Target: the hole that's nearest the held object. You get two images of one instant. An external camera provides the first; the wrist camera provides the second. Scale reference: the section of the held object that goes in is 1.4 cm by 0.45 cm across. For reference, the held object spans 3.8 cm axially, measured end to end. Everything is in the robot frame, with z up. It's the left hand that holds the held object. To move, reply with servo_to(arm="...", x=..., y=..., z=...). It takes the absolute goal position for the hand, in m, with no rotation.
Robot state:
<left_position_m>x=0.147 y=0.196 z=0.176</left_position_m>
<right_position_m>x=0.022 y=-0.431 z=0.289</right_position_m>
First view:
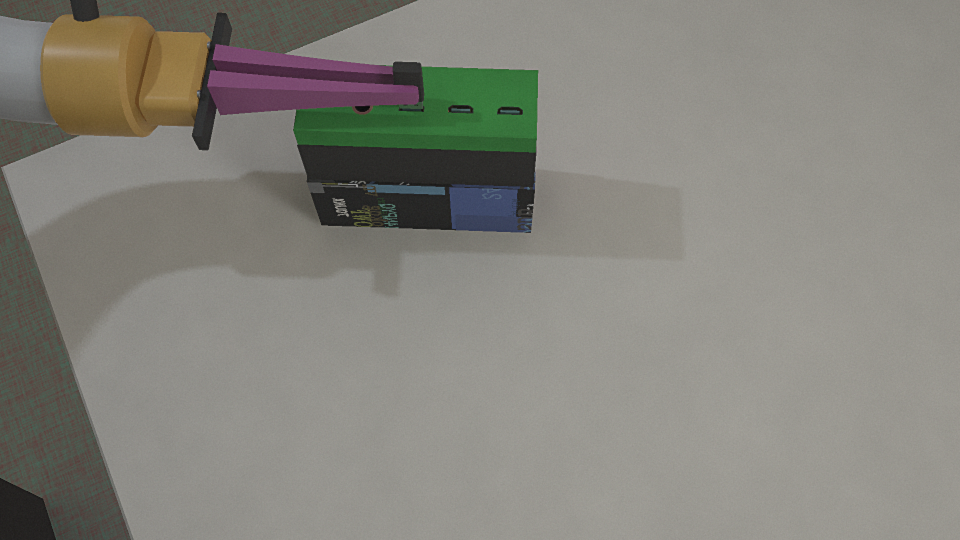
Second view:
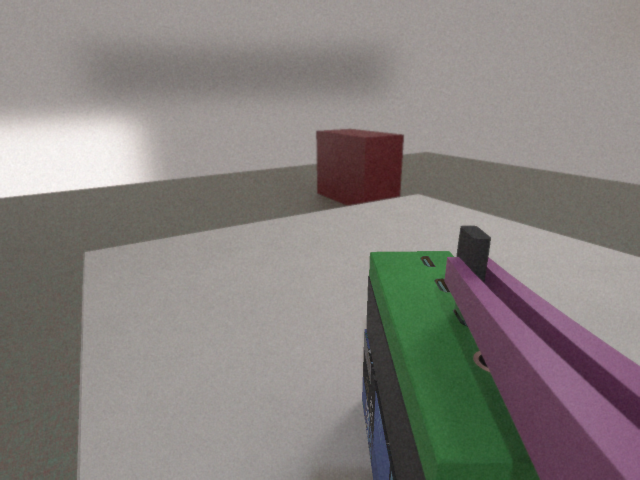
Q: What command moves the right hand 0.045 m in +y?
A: servo_to(arm="right", x=0.022, y=-0.386, z=0.289)

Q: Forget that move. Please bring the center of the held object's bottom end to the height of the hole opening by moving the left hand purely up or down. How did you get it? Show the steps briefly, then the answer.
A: Now at x=0.147 y=0.196 z=0.176
Move by x=0.000 y=0.000 z=-0.001
x: 0.147 + 0.000 = 0.147
y: 0.196 + 0.000 = 0.196
z: 0.176 - 0.001 = 0.175
=> servo_to(arm="left", x=0.147, y=0.196, z=0.175)
